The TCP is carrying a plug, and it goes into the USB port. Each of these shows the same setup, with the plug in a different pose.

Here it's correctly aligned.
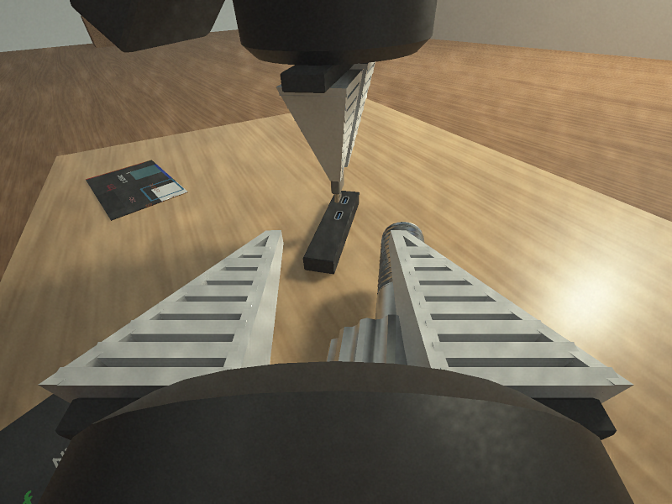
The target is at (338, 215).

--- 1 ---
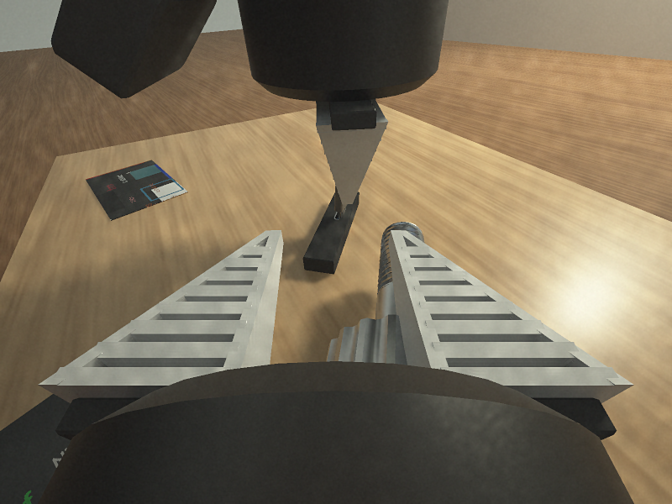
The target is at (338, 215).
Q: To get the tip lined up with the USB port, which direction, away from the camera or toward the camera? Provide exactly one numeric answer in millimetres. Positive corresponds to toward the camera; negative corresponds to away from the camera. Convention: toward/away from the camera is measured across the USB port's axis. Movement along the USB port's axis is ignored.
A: -0.3
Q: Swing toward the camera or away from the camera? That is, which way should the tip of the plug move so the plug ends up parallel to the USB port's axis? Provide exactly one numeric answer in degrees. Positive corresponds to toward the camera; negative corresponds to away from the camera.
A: 11
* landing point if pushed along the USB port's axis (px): (341, 215)
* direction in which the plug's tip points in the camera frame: [-0.03, 0.63, 0.77]

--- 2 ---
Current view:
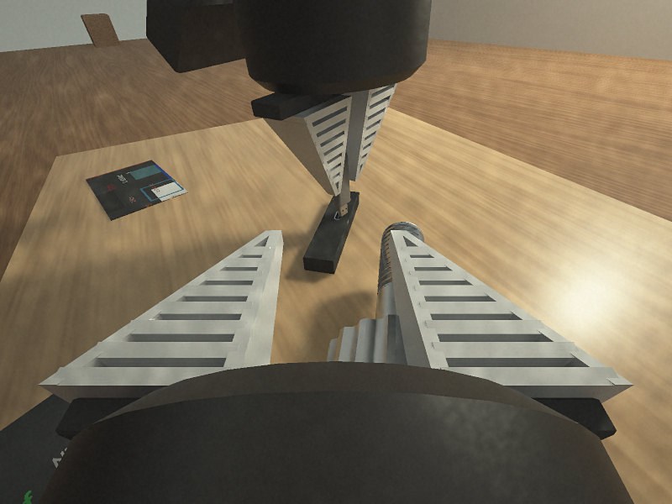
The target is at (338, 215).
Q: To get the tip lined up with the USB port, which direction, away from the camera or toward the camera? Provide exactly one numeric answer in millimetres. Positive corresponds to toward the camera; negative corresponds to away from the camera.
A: -0.5
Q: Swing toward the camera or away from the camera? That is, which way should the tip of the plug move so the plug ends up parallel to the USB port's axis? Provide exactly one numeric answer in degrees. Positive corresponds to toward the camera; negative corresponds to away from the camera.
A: -12
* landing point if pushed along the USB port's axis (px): (343, 215)
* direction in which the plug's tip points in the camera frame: [0.08, 0.88, 0.48]

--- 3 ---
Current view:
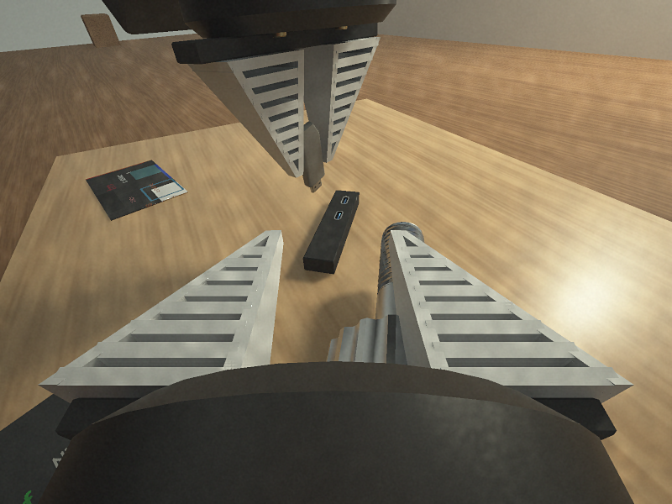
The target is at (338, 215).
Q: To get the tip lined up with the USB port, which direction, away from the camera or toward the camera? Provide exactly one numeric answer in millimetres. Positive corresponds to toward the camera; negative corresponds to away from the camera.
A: -3.4
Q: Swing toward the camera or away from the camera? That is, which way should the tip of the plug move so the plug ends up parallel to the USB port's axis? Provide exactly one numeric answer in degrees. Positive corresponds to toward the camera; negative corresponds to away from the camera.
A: 19
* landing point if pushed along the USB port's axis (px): (319, 219)
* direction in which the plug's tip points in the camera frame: [0.07, 0.51, 0.86]

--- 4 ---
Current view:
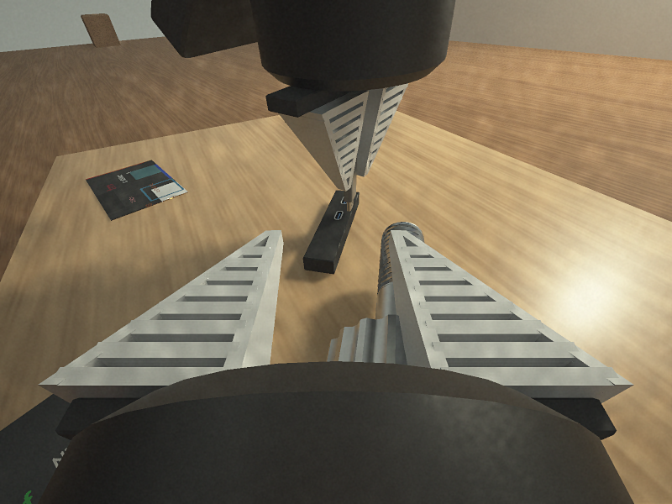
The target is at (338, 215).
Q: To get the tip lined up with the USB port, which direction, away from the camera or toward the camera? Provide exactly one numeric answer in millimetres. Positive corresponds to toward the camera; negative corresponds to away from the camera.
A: 1.0
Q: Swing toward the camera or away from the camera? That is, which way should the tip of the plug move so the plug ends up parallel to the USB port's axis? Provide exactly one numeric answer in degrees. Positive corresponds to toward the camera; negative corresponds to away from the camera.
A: -5
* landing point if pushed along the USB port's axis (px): (349, 214)
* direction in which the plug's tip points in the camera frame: [0.01, 0.82, 0.57]
